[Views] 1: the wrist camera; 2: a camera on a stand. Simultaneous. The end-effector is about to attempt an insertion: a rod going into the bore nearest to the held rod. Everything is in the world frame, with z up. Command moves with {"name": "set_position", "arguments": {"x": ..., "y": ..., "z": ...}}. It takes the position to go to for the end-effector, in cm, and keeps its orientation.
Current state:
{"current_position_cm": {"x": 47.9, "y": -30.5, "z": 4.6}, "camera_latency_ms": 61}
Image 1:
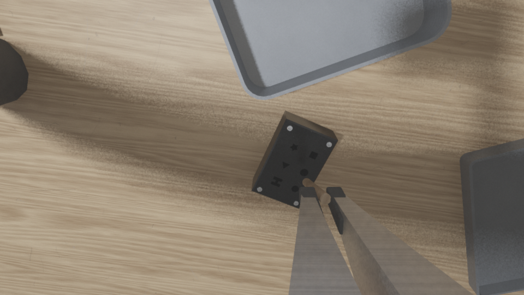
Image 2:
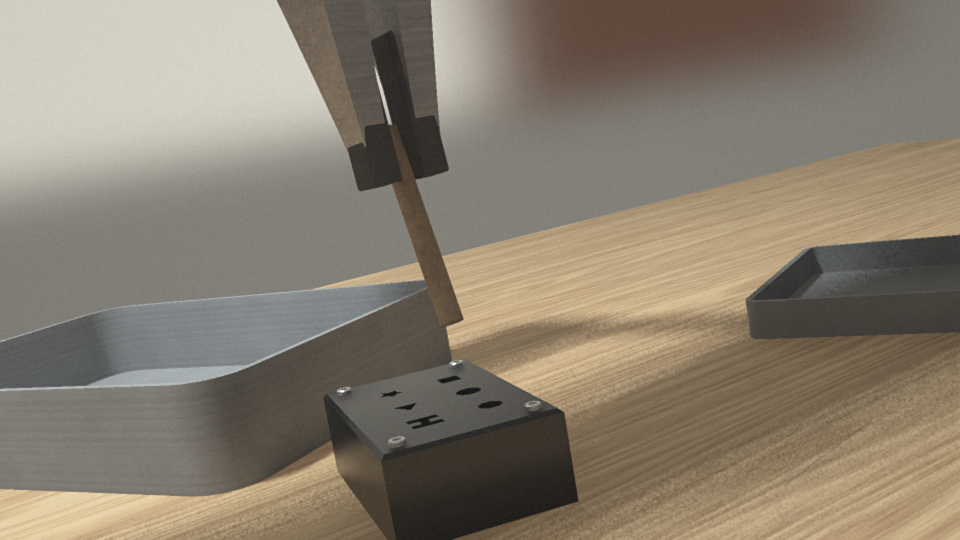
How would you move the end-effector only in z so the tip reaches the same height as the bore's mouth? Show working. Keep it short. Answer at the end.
Now at {"x": 47.9, "y": -30.5, "z": 4.6}
Move by {"x": 0.0, "y": 0.0, "z": -1.9}
x: 47.9 + 0.0 = 47.9
y: -30.5 + 0.0 = -30.5
z: 4.6 - 1.9 = 2.7
=> {"name": "set_position", "arguments": {"x": 47.9, "y": -30.5, "z": 2.7}}

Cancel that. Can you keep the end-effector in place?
{"name": "set_position", "arguments": {"x": 47.9, "y": -30.5, "z": 4.6}}

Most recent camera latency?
61 ms
